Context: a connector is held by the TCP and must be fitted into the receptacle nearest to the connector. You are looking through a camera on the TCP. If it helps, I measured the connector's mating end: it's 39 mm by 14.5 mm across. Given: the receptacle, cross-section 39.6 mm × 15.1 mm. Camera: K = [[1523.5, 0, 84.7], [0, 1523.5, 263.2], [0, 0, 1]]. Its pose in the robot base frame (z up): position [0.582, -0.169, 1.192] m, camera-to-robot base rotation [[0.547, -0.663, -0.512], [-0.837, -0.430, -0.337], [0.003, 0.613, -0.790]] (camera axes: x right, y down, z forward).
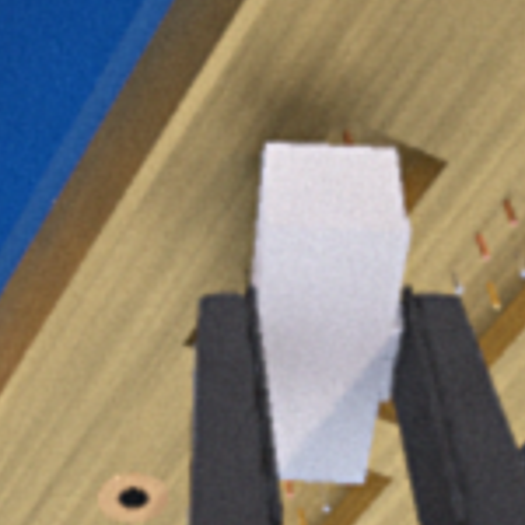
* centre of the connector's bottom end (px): x=313, y=273
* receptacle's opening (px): x=309, y=257
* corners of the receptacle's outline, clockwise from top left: x=342, y=115, x=449, y=162, x=280, y=382, x=182, y=344
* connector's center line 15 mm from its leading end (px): x=318, y=361
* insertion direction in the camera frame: [0.00, -0.61, 0.79]
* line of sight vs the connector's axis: 42°
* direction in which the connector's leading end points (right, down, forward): [0.07, -0.66, 0.74]
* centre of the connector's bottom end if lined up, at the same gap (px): x=316, y=294
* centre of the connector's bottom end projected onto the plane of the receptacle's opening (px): x=306, y=236
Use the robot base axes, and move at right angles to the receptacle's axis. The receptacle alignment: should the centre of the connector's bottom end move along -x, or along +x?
-x
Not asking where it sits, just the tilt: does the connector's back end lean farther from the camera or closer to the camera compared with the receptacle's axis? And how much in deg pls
farther, 3°
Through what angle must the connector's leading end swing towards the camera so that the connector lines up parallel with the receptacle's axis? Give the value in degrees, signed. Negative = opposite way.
-3
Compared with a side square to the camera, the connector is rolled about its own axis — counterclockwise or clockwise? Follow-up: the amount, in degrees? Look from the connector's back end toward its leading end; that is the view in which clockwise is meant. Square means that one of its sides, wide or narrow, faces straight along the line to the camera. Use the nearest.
clockwise, 8°
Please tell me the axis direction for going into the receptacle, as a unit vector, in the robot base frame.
[0.00, 0.00, -1.00]
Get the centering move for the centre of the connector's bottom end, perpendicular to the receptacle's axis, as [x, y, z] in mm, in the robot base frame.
[-2.3, -2.4, 0.0]
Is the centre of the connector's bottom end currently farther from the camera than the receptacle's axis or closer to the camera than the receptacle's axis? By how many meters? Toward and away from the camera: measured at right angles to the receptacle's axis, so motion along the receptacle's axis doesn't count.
closer, 0.003 m
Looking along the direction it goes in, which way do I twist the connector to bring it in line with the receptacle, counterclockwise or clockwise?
Twist it 26° clockwise.
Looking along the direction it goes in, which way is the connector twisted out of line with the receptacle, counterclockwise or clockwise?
It's twisted 26° counterclockwise out of line.
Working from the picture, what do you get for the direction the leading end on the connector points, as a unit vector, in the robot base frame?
[0.10, -0.02, -0.99]
